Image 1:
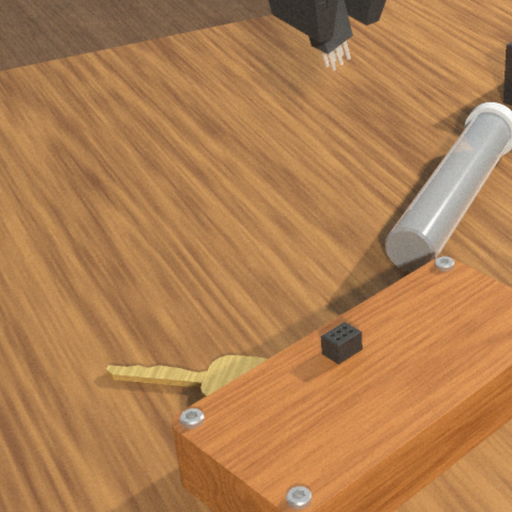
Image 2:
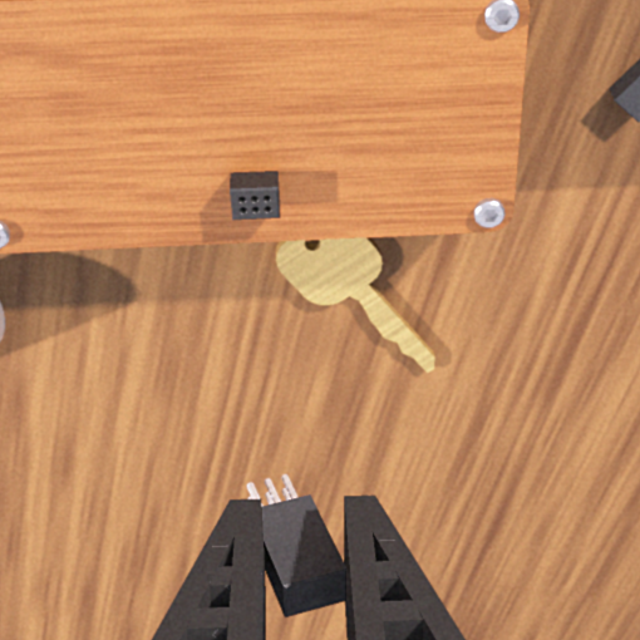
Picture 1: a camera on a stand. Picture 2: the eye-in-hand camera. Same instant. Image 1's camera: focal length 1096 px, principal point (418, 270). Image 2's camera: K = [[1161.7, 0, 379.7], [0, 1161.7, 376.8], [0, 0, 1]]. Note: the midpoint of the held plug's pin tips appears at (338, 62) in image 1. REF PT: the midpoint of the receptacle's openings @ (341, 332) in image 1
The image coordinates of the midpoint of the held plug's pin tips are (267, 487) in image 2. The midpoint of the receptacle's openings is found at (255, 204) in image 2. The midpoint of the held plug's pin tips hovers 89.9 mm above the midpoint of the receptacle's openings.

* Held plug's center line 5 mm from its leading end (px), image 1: (333, 45)
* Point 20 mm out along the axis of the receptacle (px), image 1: (338, 277)
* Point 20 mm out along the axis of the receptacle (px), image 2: (254, 258)
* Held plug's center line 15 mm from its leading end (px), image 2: (300, 558)
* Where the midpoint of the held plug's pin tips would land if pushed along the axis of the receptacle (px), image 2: (268, 174)
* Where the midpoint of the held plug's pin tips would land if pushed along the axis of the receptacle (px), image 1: (349, 347)
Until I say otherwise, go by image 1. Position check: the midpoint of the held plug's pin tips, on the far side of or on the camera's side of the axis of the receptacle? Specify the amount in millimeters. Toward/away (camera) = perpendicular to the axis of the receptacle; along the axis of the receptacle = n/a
7.2 mm to the camera's side
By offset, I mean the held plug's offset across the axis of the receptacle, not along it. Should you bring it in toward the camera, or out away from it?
Out away from it
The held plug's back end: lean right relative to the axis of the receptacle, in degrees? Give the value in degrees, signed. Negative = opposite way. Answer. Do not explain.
-11
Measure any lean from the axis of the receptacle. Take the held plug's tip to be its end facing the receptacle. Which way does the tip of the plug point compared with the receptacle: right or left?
Right
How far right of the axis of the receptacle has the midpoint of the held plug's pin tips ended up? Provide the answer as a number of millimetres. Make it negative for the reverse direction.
+2.2
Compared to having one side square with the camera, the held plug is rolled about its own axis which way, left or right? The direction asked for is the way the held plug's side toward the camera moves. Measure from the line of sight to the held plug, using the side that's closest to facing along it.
Right
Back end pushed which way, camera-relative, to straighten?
Away from the camera.
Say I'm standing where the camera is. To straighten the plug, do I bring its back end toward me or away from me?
Away
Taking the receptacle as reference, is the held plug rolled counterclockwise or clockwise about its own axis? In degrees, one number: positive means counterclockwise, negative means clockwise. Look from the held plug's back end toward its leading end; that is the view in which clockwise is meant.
-2
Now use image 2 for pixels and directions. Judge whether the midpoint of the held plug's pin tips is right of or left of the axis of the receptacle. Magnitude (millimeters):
2.7 mm right
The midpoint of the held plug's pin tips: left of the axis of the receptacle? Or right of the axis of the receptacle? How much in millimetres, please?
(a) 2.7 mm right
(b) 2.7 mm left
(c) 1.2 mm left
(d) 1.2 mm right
a
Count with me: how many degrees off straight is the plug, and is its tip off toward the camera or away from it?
4 degrees, away from the camera.
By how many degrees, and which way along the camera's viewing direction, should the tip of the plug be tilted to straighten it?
4° toward the camera
